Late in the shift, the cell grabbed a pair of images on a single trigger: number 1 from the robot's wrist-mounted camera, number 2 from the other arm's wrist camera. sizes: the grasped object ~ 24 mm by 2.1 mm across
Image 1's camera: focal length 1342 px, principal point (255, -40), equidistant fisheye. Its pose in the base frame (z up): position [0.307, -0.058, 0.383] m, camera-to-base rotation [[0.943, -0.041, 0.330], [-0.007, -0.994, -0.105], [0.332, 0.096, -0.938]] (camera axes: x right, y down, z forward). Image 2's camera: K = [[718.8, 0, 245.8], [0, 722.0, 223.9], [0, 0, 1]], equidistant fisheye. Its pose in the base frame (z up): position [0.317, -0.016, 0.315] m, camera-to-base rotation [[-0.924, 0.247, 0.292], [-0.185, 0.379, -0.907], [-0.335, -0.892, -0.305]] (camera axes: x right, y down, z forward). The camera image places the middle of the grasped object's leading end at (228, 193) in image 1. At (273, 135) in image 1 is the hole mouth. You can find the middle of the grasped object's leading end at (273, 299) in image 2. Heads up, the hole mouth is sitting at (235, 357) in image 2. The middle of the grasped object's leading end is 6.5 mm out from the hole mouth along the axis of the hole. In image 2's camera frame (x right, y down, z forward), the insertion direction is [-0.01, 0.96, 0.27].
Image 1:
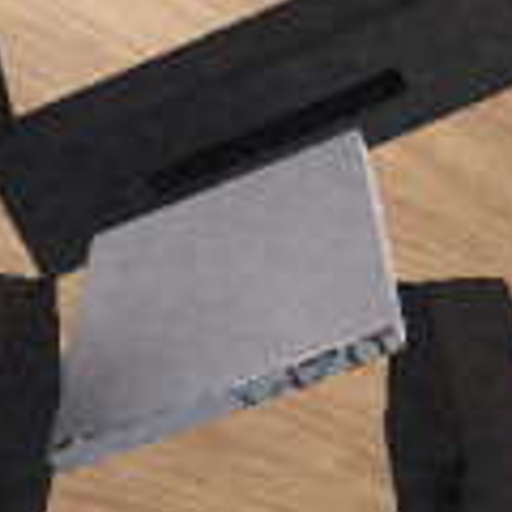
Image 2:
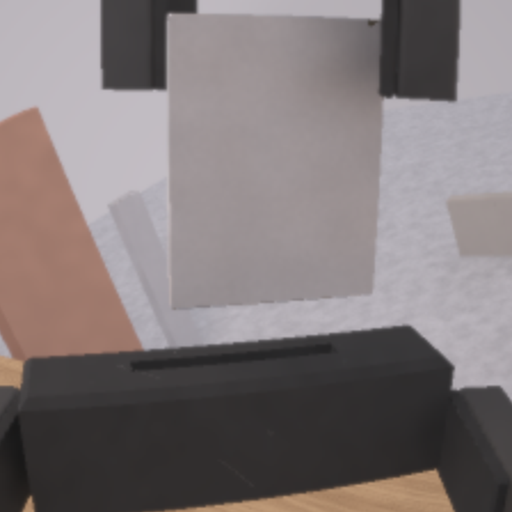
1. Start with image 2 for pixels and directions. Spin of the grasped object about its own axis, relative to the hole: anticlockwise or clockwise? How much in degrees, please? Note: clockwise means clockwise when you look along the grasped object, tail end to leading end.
0 degrees

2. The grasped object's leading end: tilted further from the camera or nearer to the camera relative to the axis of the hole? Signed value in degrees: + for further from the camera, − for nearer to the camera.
-1

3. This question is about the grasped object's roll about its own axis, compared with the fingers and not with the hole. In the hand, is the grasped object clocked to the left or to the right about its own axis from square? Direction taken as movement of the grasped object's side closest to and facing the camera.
right

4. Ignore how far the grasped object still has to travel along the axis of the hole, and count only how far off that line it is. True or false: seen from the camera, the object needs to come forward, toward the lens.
True

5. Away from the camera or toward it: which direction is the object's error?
Away from the camera.

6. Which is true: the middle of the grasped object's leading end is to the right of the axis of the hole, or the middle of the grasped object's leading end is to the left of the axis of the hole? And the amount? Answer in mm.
right, 4.3 mm

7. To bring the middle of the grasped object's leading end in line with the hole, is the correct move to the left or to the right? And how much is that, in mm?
left, 4.3 mm
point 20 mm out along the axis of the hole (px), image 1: (278, 230)
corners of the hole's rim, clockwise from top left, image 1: (140, 176), (397, 66), (408, 91), (153, 200)
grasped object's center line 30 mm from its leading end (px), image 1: (222, 387)
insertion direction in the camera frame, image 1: [0.00, -0.23, 0.97]
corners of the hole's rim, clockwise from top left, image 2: (129, 361), (331, 343), (338, 352), (131, 371)
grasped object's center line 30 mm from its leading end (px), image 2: (279, 33)
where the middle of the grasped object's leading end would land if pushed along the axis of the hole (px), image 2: (272, 350)
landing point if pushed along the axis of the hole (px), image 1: (229, 164)
